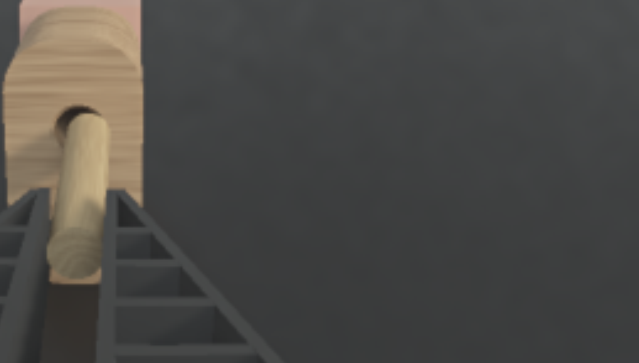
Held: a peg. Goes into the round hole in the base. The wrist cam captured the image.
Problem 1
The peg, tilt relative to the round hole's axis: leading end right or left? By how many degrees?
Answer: 0.0°
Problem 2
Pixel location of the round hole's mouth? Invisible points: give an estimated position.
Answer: (78, 132)
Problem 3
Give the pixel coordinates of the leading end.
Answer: (88, 133)
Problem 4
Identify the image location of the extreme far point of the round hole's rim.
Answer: (75, 155)
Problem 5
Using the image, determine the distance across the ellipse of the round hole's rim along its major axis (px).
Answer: 49
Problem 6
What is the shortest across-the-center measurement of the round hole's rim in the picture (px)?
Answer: 46
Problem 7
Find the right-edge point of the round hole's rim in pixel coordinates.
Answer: (102, 135)
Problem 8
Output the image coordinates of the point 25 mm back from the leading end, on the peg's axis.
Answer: (84, 175)
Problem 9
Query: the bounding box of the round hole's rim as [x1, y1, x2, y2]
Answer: [53, 108, 102, 155]
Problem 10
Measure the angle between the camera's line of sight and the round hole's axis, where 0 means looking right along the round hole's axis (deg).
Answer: 19.9
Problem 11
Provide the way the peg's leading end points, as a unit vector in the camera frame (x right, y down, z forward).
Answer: [0.01, -0.39, 0.92]
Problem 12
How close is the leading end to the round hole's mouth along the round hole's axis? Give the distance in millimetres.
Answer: 2.0 mm
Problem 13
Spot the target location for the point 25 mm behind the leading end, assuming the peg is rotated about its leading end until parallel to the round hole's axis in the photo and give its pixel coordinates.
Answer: (84, 175)
